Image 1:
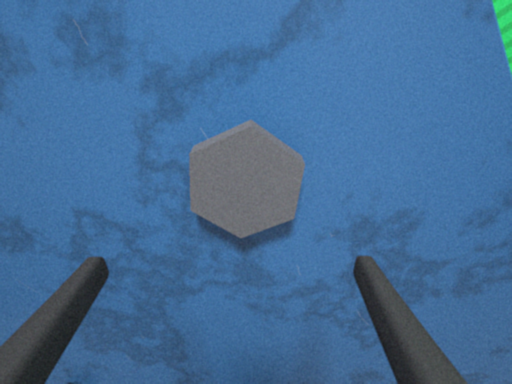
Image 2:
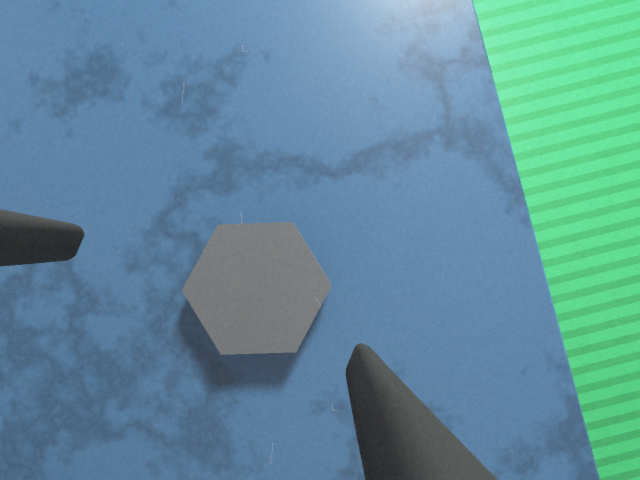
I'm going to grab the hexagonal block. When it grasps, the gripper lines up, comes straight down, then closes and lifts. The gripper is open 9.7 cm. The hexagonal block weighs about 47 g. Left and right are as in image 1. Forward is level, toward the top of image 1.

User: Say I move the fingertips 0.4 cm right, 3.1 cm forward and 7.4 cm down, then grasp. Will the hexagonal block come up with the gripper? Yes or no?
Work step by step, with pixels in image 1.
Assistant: Open fingertips: (160, 131) and (329, 130)
Their height above the table: 0.5 cm
Way in: clear.
The fingers overlap it by 0.9 cm from their tips.
They meet a corner or a slope.
That's too steep for friction to hold.
Answer: No

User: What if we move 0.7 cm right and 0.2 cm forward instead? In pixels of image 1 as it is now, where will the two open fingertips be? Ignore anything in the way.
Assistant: (124, 262) and (374, 261)

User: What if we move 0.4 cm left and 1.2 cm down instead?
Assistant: (110, 245) and (336, 244)

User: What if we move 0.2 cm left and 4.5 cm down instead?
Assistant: (143, 204) and (324, 203)

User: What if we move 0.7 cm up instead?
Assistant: (97, 279) and (360, 278)

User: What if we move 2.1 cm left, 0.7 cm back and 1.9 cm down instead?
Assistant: (85, 247) and (293, 246)

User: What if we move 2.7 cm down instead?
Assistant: (133, 224) and (336, 223)

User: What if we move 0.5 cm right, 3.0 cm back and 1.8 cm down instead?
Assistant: (150, 283) and (342, 282)

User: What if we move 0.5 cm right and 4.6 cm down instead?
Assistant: (156, 203) and (336, 202)
